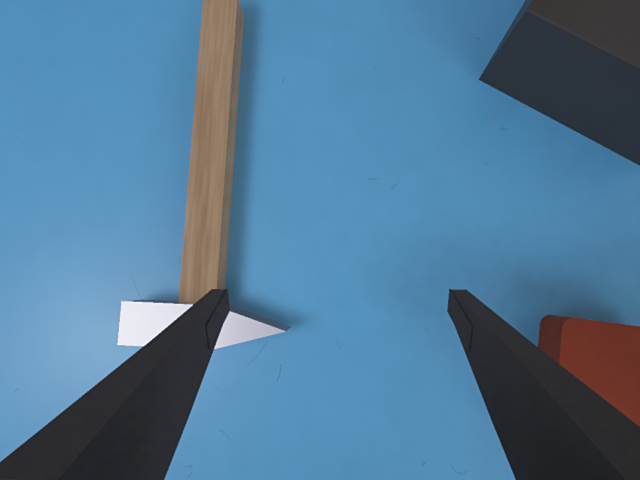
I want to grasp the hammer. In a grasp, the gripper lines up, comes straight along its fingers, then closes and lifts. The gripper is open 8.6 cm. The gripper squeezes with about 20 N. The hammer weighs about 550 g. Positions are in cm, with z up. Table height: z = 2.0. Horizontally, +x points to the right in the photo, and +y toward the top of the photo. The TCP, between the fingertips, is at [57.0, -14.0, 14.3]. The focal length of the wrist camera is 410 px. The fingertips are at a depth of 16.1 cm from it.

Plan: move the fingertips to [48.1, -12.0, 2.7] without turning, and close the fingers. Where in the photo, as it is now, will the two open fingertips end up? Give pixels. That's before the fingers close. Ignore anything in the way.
[147, 264] and [270, 264]

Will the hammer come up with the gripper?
Yes
